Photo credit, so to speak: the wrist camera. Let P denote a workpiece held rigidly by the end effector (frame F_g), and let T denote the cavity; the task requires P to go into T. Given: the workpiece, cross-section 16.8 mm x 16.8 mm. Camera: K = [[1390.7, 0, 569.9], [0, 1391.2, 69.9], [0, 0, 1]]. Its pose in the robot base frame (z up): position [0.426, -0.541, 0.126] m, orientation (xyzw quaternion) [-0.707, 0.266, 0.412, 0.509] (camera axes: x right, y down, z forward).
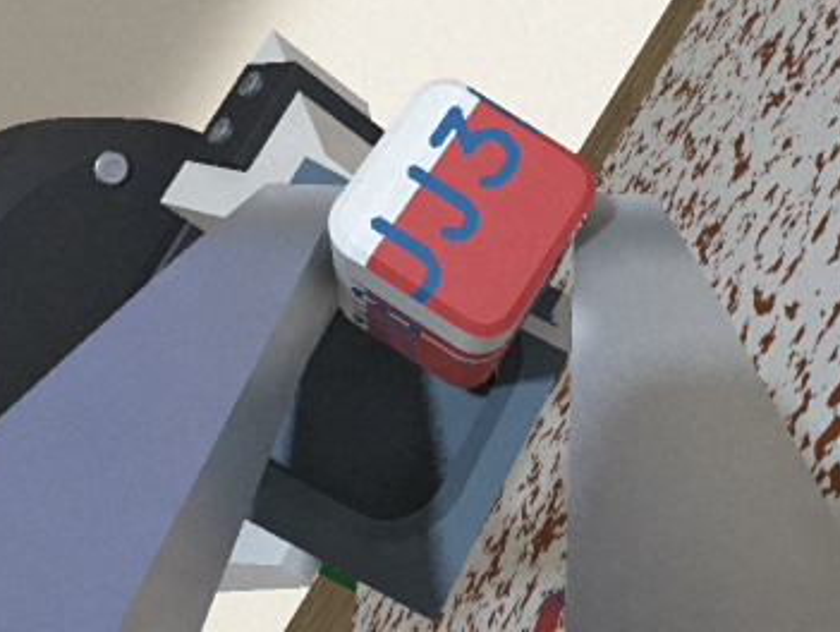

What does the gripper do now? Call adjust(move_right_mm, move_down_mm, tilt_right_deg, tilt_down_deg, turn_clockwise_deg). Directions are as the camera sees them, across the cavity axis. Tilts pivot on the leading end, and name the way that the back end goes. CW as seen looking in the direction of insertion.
adjust(-7.4, 9.4, 0, 0, -5)
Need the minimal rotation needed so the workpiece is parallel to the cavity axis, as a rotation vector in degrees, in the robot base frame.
[0, 0, 0]
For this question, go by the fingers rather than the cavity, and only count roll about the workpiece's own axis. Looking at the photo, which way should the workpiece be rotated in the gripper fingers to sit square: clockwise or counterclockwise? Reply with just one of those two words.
counterclockwise
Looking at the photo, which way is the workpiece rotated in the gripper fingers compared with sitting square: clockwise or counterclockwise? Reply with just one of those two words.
clockwise
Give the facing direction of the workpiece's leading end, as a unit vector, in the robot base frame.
[-0.63, 0.75, -0.20]
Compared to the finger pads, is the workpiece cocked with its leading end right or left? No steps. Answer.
left
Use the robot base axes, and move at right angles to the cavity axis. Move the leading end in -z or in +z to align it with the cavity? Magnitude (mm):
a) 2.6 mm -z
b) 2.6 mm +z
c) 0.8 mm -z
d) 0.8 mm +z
b
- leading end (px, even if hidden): (448, 280)
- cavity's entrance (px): (366, 377)
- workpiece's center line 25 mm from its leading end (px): (462, 215)
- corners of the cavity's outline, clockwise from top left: (324, 223), (522, 328), (412, 541), (202, 428)
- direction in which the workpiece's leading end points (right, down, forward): [-0.13, 0.35, 0.93]
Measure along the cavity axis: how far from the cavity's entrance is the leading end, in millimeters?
Can't tell exactly when looking along the axis: probably 0 to 6 mm. A look from the side would settle it.
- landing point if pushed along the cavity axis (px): (448, 281)
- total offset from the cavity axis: 11.9 mm
